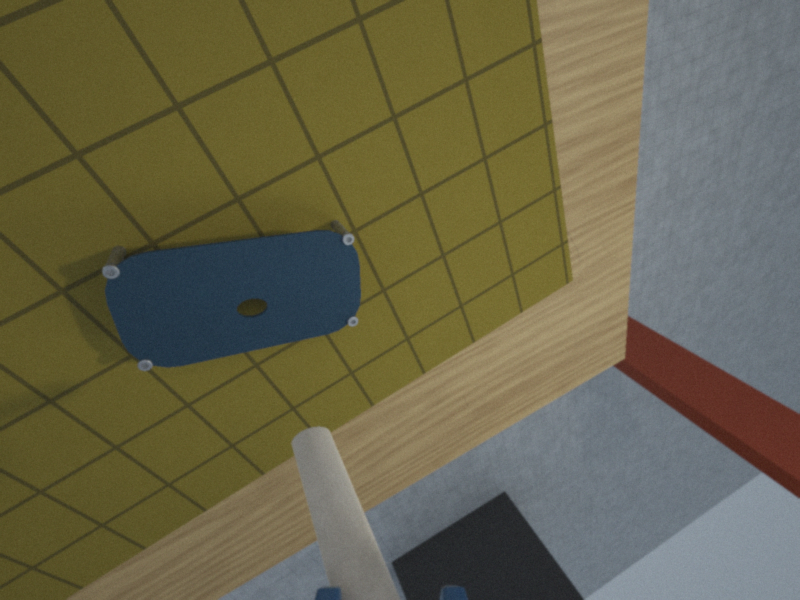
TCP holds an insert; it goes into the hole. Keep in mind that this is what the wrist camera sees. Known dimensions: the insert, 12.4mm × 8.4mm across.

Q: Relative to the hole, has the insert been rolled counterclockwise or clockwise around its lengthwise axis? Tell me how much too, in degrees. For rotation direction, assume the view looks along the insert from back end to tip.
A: 0 degrees
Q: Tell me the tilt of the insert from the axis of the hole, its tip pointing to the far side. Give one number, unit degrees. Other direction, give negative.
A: 9
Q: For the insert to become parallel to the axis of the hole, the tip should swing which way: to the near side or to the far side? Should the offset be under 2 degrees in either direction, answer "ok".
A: Near side
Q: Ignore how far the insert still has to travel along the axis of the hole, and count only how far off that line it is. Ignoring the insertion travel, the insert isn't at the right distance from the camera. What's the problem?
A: It's too far from the camera.
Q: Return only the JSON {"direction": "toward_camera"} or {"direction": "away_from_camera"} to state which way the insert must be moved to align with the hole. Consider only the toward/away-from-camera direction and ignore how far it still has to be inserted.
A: {"direction": "toward_camera"}
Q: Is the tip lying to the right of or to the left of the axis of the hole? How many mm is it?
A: Right, 8 mm
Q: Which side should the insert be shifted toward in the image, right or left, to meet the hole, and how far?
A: Left, 8 mm
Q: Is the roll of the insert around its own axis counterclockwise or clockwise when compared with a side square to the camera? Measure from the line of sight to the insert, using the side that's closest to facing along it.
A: Clockwise
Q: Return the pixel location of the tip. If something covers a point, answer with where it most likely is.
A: [310, 437]
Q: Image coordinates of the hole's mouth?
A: [252, 308]
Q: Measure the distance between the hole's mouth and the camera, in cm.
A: 20.9 cm
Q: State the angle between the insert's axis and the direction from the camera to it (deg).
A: 38 degrees
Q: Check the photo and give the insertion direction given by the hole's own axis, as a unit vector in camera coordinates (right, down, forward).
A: [-0.39, -0.45, 0.80]
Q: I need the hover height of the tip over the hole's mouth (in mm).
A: 86 mm
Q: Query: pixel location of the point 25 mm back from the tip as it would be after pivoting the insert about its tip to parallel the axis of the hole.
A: [331, 503]
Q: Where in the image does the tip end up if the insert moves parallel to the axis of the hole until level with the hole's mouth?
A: [271, 311]
